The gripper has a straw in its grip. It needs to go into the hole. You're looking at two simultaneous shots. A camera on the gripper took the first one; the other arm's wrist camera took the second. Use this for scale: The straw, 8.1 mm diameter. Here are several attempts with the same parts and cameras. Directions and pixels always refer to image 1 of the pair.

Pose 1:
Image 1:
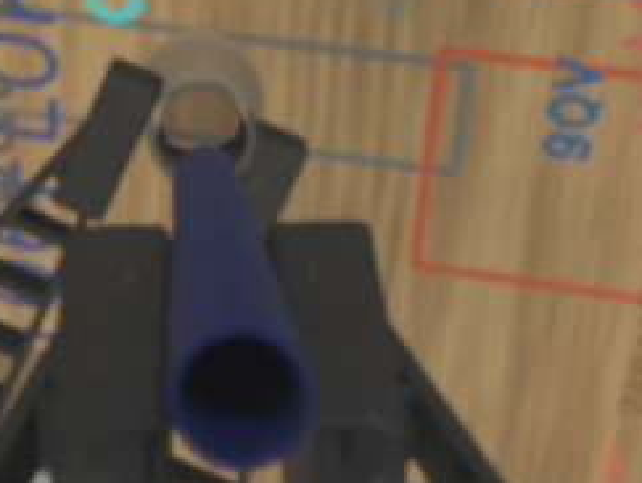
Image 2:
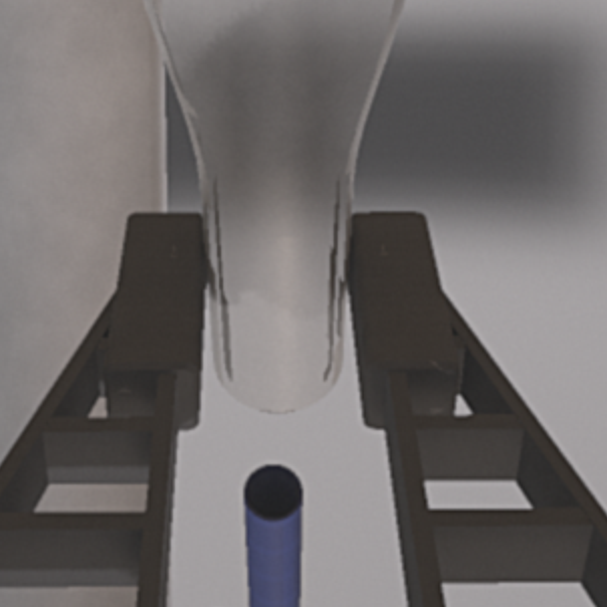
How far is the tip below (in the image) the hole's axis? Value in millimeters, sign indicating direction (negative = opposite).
2.1
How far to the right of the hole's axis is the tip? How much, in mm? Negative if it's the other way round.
0.0
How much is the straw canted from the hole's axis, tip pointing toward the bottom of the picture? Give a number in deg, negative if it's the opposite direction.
1
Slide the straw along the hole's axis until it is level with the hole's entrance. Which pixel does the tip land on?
(202, 151)
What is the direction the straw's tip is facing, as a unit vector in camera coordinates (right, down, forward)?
[-0.01, 0.00, 1.00]

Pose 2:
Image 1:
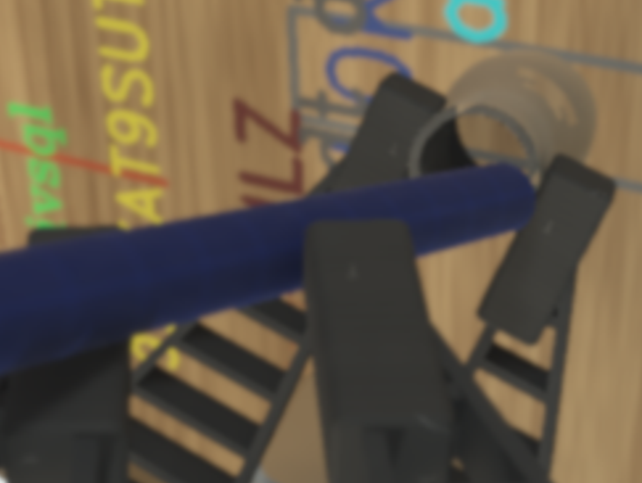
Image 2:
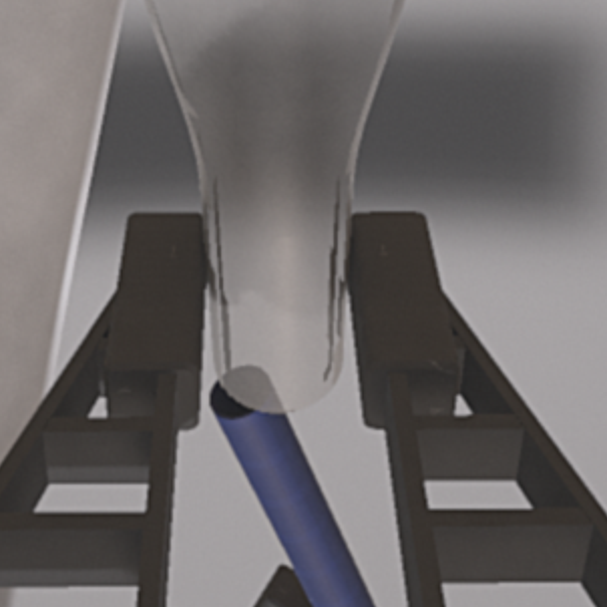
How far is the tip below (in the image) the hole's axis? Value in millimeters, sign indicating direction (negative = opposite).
2.6
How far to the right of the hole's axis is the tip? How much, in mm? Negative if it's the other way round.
4.0
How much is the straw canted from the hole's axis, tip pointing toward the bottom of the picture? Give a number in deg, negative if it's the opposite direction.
1
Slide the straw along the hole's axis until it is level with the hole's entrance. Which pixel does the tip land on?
(507, 191)
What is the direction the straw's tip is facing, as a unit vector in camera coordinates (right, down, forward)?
[0.58, 0.02, 0.82]

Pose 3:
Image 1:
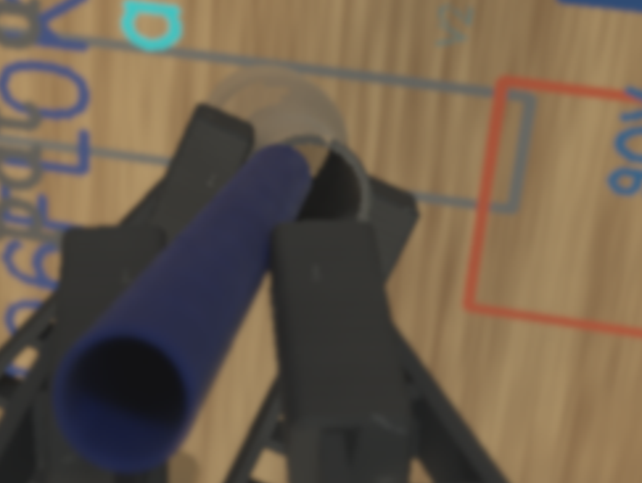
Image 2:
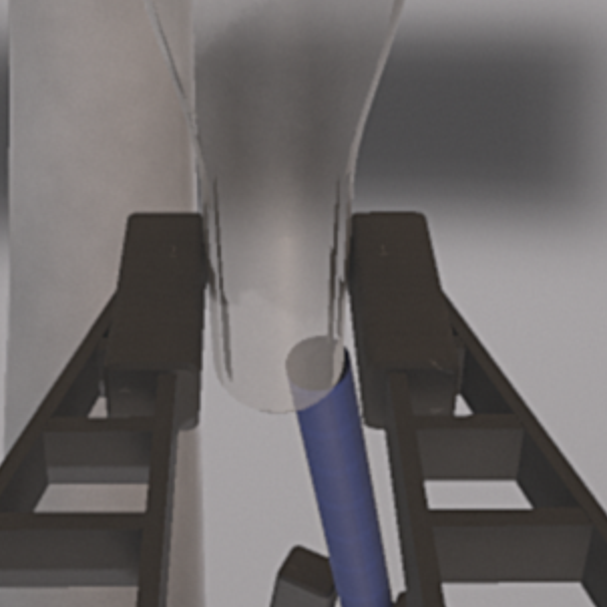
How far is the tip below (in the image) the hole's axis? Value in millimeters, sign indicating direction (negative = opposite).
-2.8
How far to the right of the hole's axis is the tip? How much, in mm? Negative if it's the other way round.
-4.1
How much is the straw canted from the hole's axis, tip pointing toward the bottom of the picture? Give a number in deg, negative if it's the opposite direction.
0
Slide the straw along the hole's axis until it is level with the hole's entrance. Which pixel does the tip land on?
(276, 174)
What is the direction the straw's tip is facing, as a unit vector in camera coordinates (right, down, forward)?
[0.14, 0.00, 0.99]

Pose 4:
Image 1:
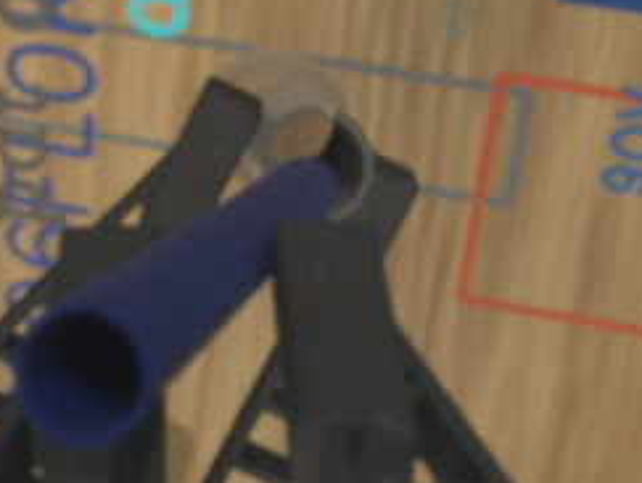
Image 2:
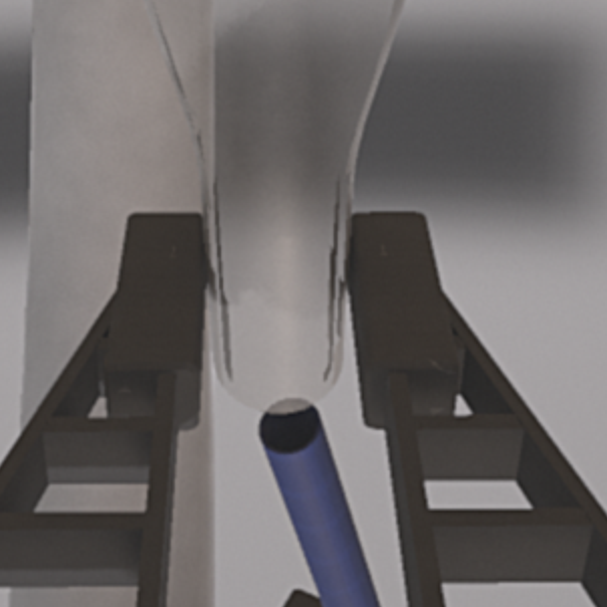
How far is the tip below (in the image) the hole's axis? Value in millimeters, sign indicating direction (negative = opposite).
1.5
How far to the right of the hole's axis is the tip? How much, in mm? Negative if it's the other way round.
-2.2
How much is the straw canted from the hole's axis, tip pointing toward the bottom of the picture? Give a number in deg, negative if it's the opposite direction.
1
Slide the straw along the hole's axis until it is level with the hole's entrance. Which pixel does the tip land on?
(298, 178)
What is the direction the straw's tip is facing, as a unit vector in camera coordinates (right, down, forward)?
[0.20, 0.02, 0.98]

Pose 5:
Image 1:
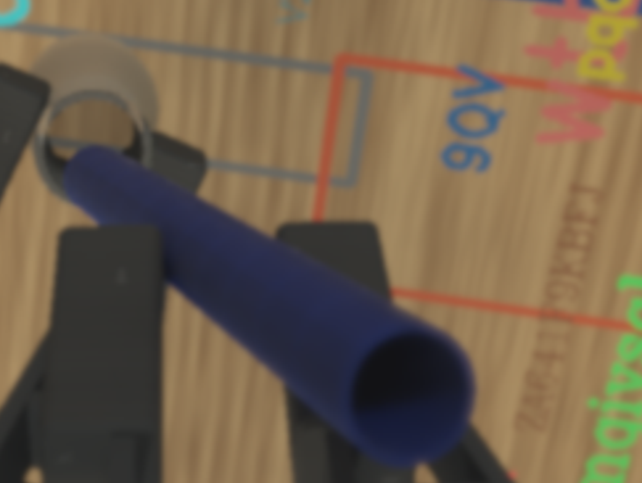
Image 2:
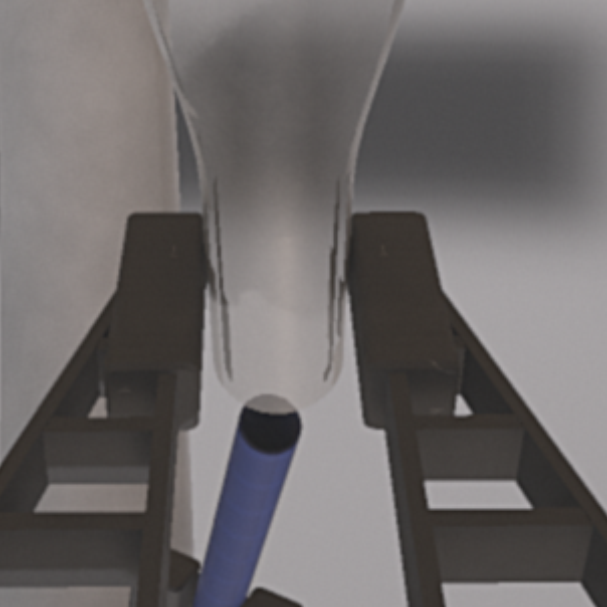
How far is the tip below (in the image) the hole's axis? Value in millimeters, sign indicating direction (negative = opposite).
2.2
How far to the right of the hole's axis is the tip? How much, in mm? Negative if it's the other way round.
0.2
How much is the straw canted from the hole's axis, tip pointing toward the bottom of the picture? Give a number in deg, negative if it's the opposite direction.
0
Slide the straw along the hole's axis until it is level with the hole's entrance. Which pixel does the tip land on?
(95, 166)
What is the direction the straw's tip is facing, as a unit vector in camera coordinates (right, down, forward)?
[-0.24, 0.00, 0.97]

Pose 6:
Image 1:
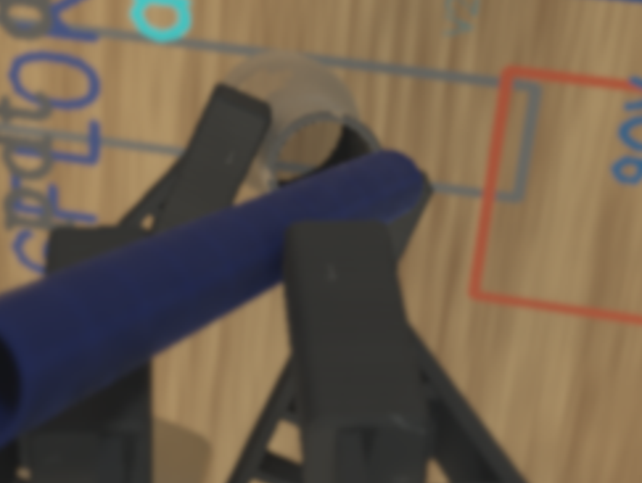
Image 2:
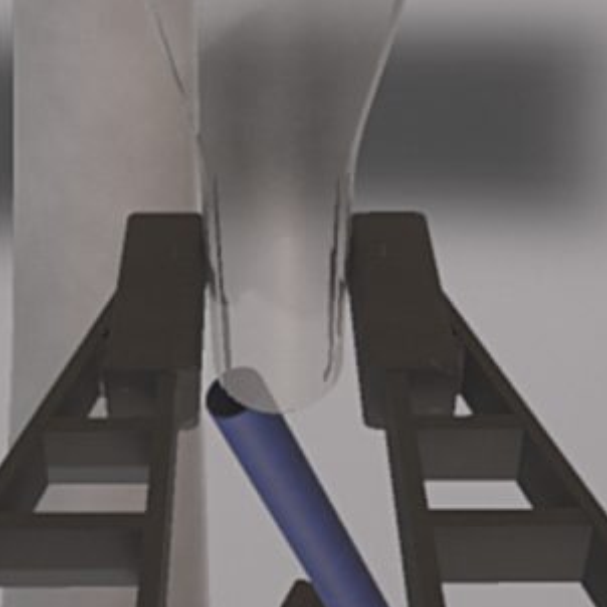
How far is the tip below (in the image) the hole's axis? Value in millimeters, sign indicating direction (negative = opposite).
-0.1
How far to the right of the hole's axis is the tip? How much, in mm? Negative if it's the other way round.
6.2
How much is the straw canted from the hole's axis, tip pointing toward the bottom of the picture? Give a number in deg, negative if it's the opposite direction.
0
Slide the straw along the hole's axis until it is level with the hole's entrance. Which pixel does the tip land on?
(376, 171)
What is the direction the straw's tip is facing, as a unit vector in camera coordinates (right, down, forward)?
[0.37, 0.00, 0.93]
